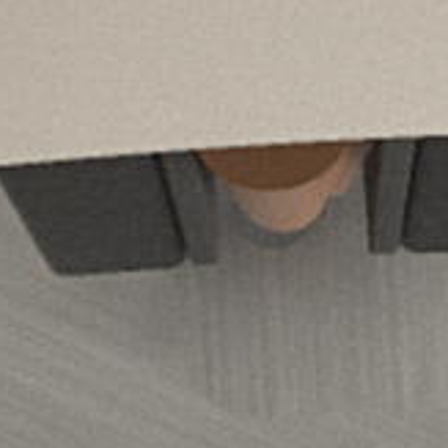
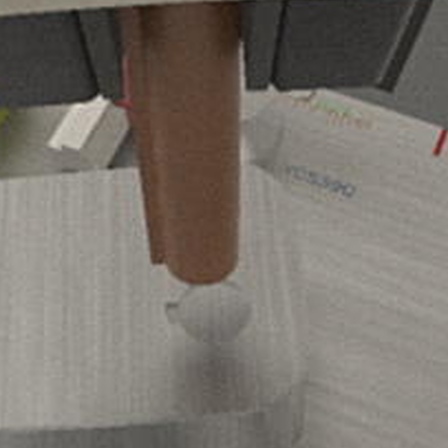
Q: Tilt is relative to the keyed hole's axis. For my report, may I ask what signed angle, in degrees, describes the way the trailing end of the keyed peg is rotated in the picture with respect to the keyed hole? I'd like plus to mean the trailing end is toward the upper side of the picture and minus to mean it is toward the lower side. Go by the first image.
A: -1.6°
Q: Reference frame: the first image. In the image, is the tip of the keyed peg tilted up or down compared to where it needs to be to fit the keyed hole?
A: up
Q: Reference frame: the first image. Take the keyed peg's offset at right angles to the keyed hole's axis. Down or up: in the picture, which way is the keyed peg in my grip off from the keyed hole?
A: up
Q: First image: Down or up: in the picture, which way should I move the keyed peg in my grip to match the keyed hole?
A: down
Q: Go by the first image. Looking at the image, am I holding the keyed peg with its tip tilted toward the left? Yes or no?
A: No
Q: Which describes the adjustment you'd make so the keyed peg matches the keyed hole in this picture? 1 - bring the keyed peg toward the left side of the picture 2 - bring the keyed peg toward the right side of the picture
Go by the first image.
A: 1
